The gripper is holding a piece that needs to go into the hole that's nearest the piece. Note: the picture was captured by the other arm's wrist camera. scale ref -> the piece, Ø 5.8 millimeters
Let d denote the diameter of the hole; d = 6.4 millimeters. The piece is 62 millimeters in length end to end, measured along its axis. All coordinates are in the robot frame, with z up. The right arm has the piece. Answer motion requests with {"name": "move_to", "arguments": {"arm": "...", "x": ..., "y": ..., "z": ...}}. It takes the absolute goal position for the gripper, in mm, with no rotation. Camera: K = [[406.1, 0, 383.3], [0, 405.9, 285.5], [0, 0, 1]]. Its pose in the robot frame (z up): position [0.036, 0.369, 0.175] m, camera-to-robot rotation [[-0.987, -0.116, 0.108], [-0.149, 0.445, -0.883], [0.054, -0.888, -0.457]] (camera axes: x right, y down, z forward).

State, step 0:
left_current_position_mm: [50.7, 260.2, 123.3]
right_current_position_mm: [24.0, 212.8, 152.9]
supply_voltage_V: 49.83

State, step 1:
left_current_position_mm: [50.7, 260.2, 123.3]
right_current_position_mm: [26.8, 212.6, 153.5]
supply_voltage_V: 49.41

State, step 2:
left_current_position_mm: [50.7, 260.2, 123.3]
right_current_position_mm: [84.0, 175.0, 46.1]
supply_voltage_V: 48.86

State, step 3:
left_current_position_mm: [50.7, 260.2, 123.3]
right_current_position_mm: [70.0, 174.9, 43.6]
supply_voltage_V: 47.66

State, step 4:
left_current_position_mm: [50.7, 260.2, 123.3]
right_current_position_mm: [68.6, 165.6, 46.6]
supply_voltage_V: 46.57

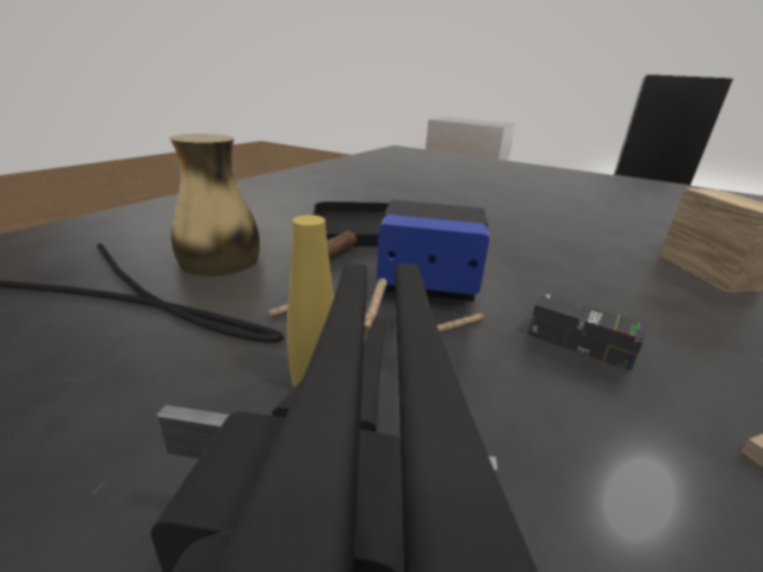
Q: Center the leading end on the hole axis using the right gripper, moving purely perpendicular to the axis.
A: {"name": "move_to", "arguments": {"arm": "right", "x": 68.5, "y": 165.6, "z": 46.5}}
